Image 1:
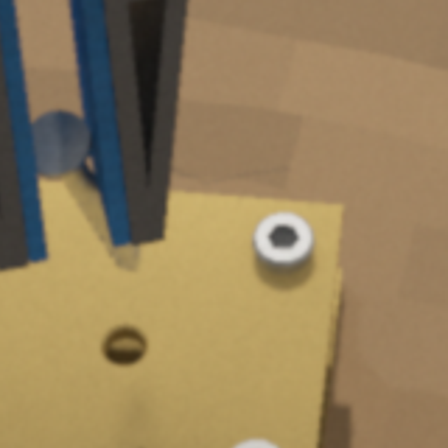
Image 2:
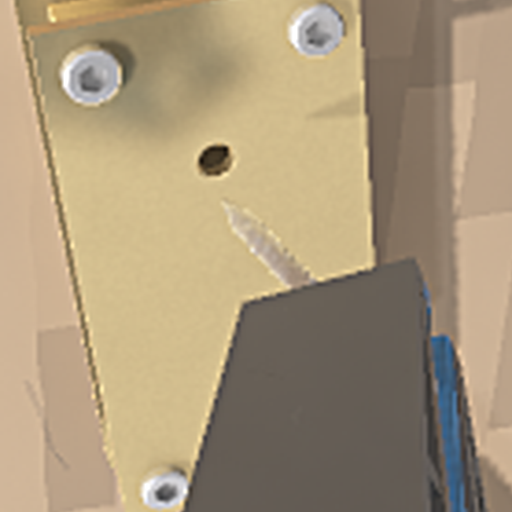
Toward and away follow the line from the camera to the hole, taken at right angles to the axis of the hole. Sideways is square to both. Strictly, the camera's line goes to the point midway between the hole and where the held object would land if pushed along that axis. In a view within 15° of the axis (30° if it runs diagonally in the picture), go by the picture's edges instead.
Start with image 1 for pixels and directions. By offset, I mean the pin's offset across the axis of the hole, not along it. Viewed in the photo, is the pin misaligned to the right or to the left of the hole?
Right
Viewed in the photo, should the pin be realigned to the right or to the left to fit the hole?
Left
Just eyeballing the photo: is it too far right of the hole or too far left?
It's too far right.
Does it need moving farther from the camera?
No.
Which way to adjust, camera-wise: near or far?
Near.
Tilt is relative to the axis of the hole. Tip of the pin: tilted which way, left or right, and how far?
11° to the right
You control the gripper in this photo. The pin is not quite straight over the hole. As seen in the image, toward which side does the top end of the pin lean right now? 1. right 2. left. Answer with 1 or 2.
2
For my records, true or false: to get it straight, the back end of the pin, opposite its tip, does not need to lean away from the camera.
False
